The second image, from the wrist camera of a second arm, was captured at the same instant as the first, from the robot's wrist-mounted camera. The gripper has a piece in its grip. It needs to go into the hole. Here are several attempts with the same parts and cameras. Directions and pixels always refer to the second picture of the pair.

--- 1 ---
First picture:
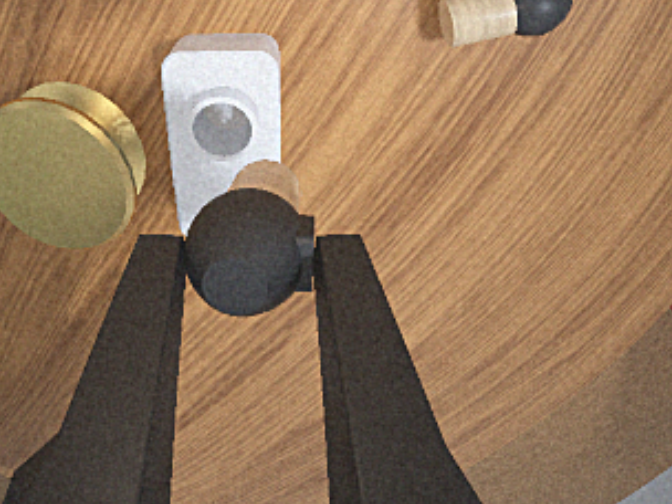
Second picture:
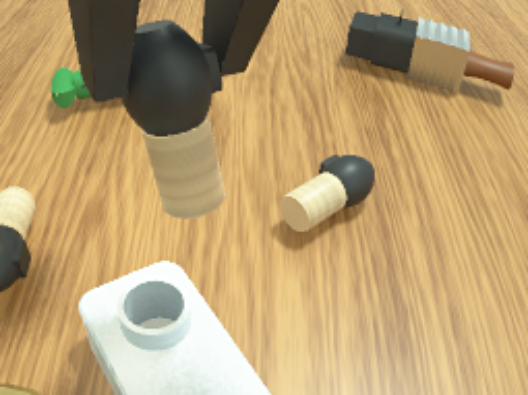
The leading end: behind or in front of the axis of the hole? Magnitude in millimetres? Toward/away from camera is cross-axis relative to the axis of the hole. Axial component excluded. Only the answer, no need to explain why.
behind, 5.5 mm
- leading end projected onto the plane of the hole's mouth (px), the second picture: [196, 285]

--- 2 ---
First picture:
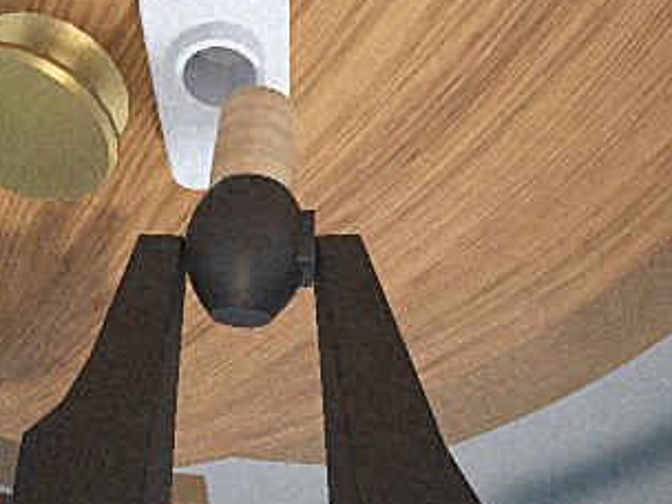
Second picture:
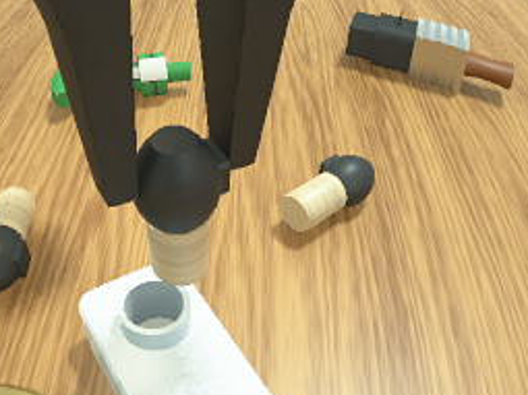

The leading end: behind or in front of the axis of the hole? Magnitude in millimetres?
behind, 3.4 mm
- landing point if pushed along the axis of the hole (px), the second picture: [182, 291]

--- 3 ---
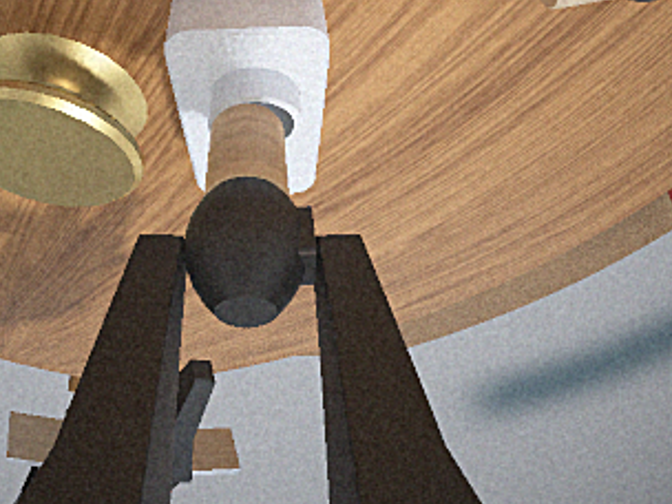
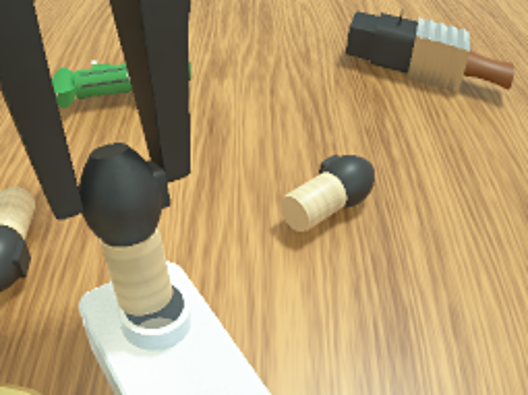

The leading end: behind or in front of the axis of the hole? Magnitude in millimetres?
behind, 0.6 mm
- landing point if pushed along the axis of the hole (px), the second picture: [146, 303]
